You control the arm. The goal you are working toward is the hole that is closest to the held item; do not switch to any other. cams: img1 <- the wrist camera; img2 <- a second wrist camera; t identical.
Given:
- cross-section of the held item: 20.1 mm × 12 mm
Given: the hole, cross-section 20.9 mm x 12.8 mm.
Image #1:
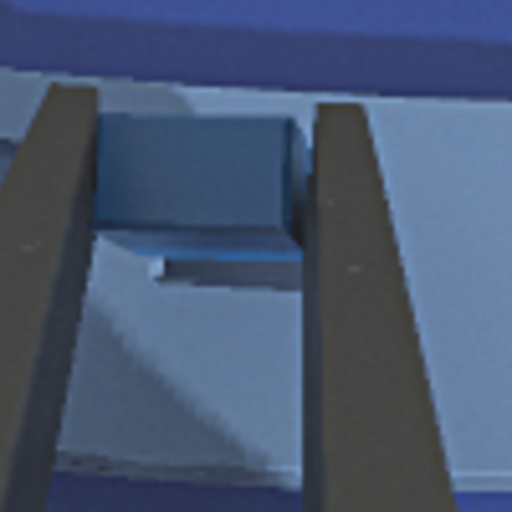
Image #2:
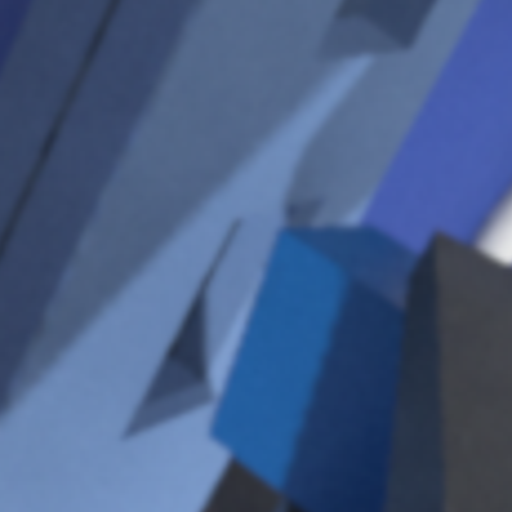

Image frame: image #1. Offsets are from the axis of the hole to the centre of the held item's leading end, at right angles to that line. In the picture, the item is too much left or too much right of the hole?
Too much left
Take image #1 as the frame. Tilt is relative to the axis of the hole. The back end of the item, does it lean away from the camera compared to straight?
No
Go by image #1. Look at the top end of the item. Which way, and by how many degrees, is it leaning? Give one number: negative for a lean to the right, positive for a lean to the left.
+9°
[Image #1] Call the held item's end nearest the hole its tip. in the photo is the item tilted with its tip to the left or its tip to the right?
right
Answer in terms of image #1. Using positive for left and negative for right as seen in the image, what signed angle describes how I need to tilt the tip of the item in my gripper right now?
9°
